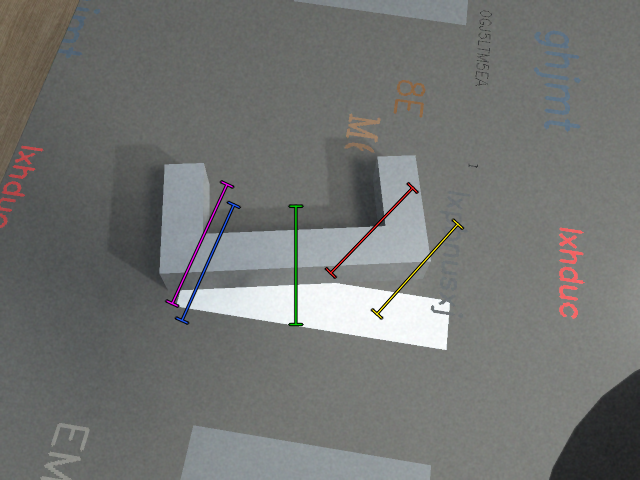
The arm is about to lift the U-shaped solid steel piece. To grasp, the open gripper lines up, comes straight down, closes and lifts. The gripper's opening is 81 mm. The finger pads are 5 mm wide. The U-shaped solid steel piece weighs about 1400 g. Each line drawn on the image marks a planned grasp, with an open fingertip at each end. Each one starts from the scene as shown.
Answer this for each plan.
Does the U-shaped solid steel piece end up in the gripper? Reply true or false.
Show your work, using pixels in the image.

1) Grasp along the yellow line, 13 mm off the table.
Open fingertips: [377, 313] and [457, 224]
Way in: clear.
The fingers overlap it by 15 mm from their tips.
They meet a corner or a slope.
That's too steep for friction to hold.
Answer: false

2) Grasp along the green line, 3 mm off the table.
Open fingertips: [295, 206] and [295, 324]
Way in: clear.
The fingers overlap it by 25 mm from their tips.
Width at the pads: 24 mm
Once gripped, the pads press on it head-on.
Weight: about 1400 g
Center of mass: [294, 236], 14 mm horizontally from the middle of where it's gripped
The pads can hold that.
Answer: true
